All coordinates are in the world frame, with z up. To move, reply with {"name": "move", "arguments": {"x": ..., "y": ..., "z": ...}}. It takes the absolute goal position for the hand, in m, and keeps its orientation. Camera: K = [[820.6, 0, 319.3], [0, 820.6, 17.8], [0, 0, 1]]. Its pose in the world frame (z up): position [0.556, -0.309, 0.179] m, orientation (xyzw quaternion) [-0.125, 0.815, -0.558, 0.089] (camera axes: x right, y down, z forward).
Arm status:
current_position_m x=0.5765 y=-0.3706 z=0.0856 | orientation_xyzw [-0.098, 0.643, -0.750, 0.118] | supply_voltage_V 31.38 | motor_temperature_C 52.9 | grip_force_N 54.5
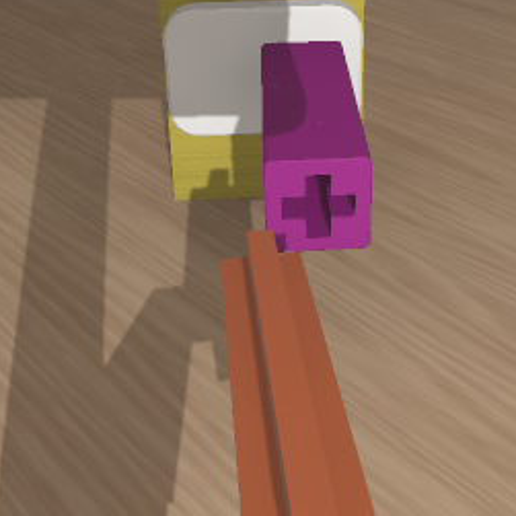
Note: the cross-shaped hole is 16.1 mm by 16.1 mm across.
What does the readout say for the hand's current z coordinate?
0.0856
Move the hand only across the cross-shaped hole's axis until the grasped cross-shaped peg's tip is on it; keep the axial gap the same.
{"name": "move", "arguments": {"x": 0.5648, "y": -0.3753, "z": 0.0868}}
